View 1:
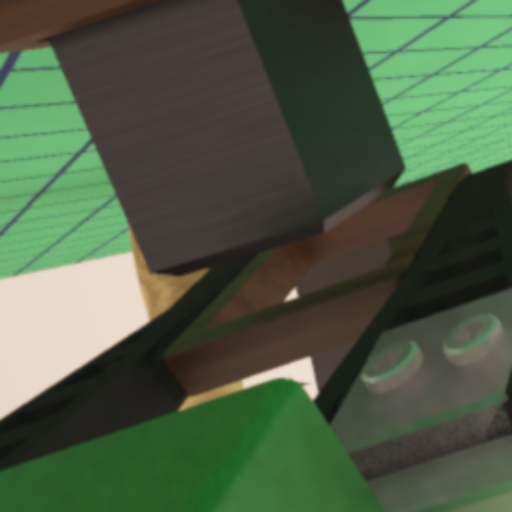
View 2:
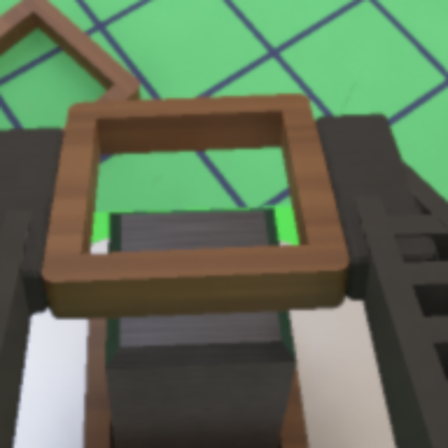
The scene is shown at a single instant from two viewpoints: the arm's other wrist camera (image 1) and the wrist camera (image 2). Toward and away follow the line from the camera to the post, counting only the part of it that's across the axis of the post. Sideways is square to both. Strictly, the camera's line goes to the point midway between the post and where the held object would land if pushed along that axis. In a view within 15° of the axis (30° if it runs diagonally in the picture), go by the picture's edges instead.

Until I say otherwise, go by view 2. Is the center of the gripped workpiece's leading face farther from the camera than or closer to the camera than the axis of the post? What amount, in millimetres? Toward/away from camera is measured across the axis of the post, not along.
6.2 mm farther
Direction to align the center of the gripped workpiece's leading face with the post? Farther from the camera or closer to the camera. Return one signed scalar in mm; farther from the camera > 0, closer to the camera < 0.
-6.2
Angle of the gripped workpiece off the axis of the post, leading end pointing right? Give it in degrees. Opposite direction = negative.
+3
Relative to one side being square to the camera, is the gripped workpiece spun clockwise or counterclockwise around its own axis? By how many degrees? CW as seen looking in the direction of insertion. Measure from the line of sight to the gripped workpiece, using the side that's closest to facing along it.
0 deg
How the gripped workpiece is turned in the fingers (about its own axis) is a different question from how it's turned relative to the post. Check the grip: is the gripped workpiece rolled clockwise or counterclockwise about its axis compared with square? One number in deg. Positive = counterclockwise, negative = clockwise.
0
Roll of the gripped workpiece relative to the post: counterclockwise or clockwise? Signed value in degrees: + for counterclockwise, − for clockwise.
-1
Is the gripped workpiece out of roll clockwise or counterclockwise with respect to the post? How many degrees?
1 deg clockwise
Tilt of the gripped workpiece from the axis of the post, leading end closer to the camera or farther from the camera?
Closer
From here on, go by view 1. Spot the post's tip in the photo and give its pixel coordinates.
(296, 227)
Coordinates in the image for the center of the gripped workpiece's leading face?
(333, 246)
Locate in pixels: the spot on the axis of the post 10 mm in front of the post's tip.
(321, 289)
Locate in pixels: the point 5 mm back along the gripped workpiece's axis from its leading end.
(348, 272)
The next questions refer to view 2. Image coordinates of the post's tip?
(196, 274)
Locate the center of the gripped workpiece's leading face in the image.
(193, 213)
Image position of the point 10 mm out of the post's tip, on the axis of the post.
(198, 232)
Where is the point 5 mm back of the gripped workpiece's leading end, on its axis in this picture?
(192, 186)
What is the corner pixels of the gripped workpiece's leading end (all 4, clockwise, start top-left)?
(74, 139), (305, 129), (347, 310), (48, 322)
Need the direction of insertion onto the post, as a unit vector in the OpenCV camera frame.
[-0.01, 0.69, 0.72]
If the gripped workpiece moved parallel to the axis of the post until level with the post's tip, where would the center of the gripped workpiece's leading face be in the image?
(192, 236)
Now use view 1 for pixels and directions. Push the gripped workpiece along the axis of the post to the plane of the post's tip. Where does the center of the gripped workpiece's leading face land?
(320, 213)
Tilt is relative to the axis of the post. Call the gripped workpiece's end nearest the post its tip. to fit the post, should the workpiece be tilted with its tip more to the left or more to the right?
right
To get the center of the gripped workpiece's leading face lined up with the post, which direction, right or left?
Left
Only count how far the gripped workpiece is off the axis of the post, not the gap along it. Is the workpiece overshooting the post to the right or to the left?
right
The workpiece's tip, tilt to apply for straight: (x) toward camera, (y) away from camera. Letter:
y
